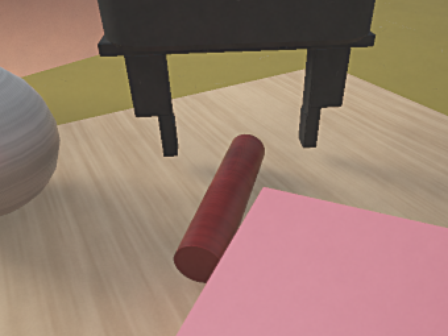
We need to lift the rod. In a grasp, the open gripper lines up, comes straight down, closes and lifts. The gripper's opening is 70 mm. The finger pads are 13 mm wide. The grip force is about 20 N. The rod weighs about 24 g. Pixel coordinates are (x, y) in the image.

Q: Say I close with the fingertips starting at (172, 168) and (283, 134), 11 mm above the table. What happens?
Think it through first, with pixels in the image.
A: Way in: clear.
The fingers overlap it by 9 mm from their tips.
They meet a corner or a slope.
That's too steep for friction to hold.
Answer: It slips out as the fingers close.
